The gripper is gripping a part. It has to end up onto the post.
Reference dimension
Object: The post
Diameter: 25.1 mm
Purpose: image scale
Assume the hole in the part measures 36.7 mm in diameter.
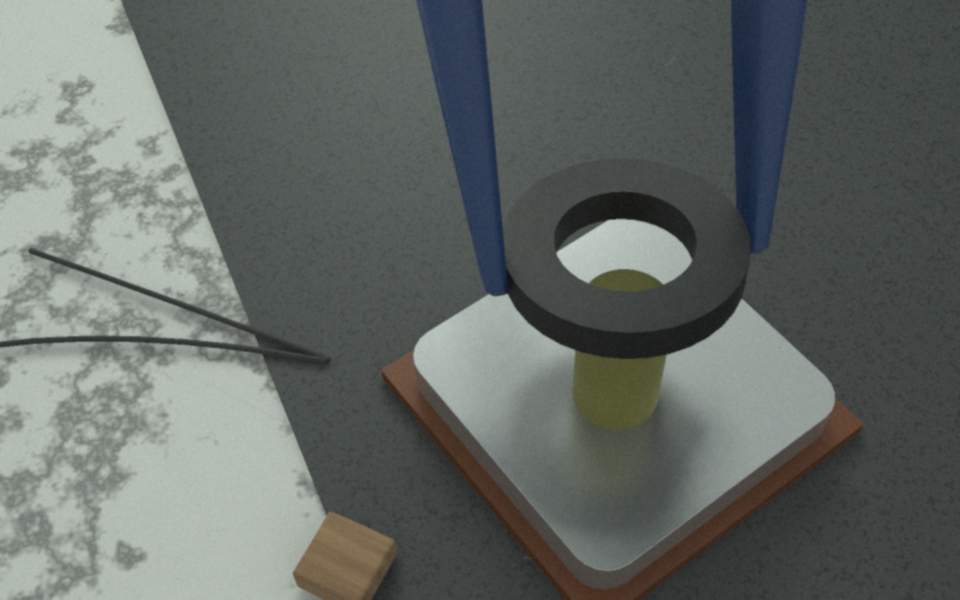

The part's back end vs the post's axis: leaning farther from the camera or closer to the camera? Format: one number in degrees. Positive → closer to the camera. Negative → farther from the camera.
-7
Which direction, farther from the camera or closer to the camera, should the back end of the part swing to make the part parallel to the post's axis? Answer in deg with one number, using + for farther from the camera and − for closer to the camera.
-7
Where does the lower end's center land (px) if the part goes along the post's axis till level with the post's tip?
(622, 277)
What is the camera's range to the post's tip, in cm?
32.3 cm
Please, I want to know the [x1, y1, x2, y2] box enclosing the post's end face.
[579, 268, 674, 347]
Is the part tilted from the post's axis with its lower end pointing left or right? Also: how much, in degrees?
right, 3°
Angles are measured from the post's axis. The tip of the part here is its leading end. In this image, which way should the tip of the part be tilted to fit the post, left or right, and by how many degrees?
Left, 3 degrees
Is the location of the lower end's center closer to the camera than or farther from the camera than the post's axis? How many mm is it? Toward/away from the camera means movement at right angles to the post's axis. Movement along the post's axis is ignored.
farther, 10 mm
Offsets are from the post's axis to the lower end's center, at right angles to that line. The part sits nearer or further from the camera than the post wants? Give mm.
Further, 10 mm.
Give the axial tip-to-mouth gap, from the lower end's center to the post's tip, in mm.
4 mm
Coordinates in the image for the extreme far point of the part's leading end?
(634, 187)
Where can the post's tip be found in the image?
(626, 307)
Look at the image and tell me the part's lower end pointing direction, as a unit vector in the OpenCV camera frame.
[0.04, 0.68, 0.73]
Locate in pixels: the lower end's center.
(623, 267)
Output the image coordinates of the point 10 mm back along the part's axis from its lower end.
(624, 240)
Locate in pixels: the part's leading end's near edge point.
(610, 358)
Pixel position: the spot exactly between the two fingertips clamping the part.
(625, 267)
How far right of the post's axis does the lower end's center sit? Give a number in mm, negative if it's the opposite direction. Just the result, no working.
-2
